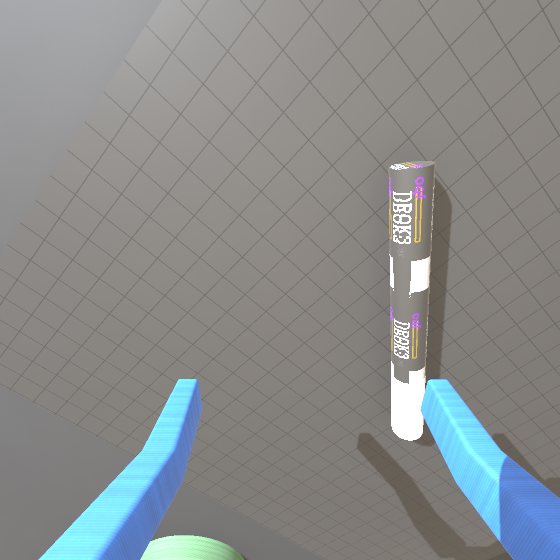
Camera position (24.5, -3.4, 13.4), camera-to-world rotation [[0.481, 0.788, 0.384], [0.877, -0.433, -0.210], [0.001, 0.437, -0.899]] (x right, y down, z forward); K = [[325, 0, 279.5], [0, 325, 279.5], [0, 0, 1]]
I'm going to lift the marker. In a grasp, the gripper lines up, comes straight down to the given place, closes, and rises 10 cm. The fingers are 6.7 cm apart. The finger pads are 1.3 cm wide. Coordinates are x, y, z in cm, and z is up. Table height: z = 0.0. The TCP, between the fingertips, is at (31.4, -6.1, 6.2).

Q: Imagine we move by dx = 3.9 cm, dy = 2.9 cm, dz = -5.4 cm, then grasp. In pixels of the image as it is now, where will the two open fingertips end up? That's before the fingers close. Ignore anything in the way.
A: (322, 340) and (462, 340)

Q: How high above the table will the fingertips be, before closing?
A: 0.8 cm

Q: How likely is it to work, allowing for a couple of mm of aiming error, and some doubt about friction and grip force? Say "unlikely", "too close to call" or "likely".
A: likely
